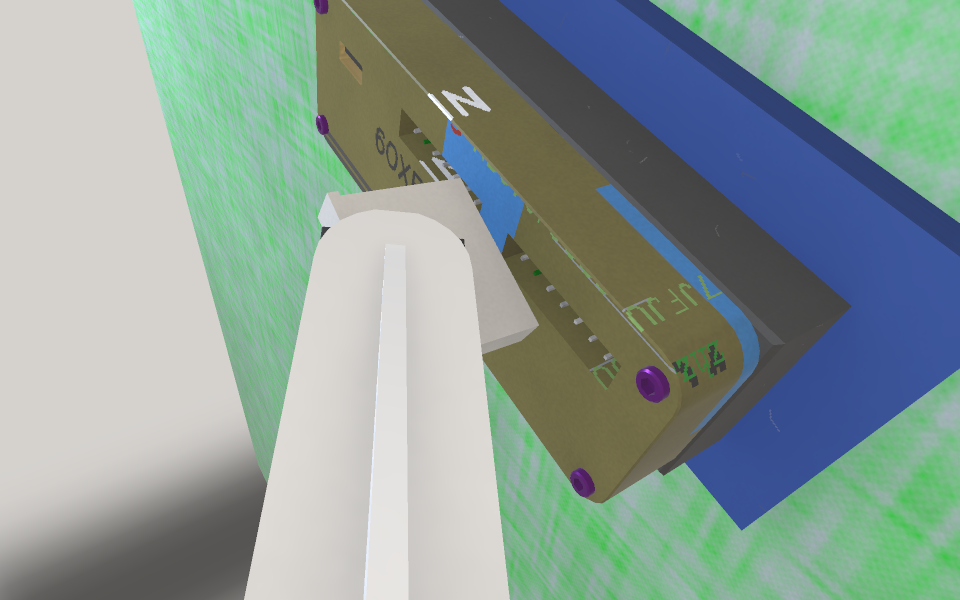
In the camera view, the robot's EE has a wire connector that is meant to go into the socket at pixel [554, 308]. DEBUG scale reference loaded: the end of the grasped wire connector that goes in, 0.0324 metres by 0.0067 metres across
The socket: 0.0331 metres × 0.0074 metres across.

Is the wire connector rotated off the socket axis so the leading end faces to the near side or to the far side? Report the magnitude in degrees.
6.6 degrees to the far side
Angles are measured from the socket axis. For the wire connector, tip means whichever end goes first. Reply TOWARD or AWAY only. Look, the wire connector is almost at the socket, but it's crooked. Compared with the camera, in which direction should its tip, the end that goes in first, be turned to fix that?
TOWARD
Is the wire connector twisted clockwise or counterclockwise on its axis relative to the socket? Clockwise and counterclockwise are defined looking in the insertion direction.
clockwise
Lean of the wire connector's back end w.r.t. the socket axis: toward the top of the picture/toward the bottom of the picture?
up
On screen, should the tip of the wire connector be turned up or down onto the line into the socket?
up
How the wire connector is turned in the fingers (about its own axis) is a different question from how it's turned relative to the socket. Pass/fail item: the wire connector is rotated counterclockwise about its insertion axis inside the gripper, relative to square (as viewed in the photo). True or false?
False
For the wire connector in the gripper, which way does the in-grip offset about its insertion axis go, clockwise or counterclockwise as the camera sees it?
clockwise
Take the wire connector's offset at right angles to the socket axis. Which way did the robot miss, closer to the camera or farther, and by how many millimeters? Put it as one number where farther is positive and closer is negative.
+9 mm
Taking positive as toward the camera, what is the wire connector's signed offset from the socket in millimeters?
-9 mm
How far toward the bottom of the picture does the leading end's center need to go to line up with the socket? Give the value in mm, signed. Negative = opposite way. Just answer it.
13
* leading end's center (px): x=491, y=257
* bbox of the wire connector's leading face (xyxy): [448, 177, 540, 340]
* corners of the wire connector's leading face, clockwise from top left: x=461, y=177, x=540, y=324, x=522, y=340, x=448, y=198
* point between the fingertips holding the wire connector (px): x=391, y=265
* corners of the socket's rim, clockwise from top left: x=507, y=232, x=621, y=366, x=606, y=390, x=499, y=260
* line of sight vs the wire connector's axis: 53.7 degrees
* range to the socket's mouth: 11.3 cm
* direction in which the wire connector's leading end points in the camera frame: [0.80, -0.23, 0.56]
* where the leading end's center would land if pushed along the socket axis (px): x=506, y=252
